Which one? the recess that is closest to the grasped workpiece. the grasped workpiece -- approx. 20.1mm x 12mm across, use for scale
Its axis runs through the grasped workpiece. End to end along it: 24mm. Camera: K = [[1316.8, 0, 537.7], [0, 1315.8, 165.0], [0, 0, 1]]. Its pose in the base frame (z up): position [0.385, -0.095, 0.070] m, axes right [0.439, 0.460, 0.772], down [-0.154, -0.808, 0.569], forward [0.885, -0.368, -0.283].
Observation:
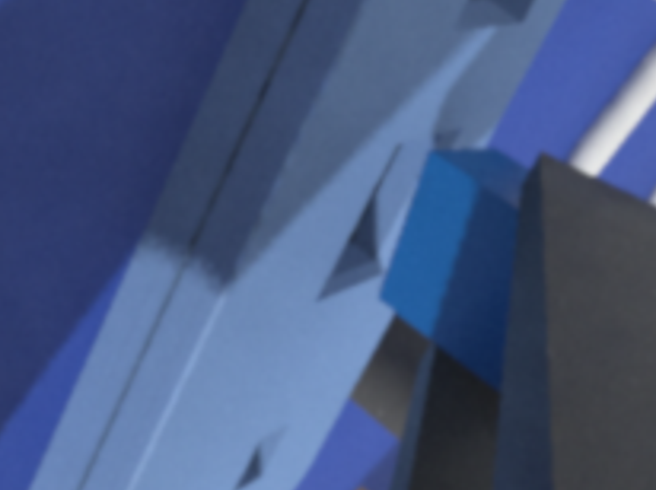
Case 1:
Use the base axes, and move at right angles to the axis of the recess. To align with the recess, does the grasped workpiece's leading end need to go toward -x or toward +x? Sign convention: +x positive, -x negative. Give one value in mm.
0.0
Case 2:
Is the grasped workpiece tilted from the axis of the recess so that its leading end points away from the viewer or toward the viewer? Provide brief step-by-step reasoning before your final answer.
If it were straight, the grasped workpiece would be seen about 71° from end-on
It's seen about 56° from end-on
Its back end leans 71 - 56 = 15° toward the viewer, so its leading end points away from the viewer
Answer: away
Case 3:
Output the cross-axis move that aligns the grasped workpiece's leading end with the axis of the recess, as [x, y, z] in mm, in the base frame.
[0.0, -3.0, 0.0]
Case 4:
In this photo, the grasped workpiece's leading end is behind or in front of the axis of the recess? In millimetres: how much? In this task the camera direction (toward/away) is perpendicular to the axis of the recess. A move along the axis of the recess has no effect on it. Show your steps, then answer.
Leading end at (432, 218), recess at (390, 213)
Gap along the axis ≈ 5.3 mm
Pushed straight in, it lands at (400, 194)
Its miss has a component of 4.0 px toward the viewer
Scale that way ≈ 2.81 px/mm
Offset = 4.0 / 2.81 = 1.4 mm
Answer: in front, 1.4 mm
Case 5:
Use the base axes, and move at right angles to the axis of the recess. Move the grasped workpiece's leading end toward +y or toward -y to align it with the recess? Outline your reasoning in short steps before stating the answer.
Move toward the bottom of the picture ≈ 2.7 mm, along [-0.47, -0.88, 0.00]
Move away from the viewer ≈ 1.4 mm, along [0.88, -0.47, 0.00]
y: 2.7 × -0.88 + 1.4 × -0.47 = -3.0 mm
Answer: -y
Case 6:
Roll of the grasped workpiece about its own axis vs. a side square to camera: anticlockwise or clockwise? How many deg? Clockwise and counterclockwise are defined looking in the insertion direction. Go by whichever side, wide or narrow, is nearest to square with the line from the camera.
anticlockwise, 26 deg
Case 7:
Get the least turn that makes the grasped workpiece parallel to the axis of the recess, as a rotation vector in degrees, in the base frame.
[9, 13, 0]
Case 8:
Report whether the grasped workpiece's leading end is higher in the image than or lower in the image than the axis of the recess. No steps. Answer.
higher
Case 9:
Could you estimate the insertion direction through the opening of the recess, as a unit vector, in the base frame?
[0.00, 0.00, -1.00]
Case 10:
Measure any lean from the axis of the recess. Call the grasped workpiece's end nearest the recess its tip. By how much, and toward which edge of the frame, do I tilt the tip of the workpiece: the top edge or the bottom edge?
2° toward the top edge
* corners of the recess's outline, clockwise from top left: (398, 153), (452, 138), (383, 267), (326, 290)
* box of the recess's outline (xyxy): [326, 138, 452, 290]
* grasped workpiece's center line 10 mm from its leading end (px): (489, 258)
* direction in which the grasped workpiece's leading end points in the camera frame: [-0.72, -0.45, 0.53]
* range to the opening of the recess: 16.6 cm
